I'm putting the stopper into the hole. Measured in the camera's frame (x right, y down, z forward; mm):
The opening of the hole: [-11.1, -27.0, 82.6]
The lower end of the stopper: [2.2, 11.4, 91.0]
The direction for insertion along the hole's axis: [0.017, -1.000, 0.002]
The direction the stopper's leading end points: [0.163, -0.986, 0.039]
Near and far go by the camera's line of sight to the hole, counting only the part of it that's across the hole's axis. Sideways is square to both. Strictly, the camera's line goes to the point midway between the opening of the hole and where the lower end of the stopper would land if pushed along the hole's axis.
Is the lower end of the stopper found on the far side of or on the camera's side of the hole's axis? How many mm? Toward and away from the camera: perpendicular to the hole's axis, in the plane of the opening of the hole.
Far side, 7.7 mm

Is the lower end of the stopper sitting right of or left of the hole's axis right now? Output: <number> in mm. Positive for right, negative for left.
+14.5

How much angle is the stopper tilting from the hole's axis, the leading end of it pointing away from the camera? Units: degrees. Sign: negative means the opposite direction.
+2

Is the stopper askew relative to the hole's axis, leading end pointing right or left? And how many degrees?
Right, 8°
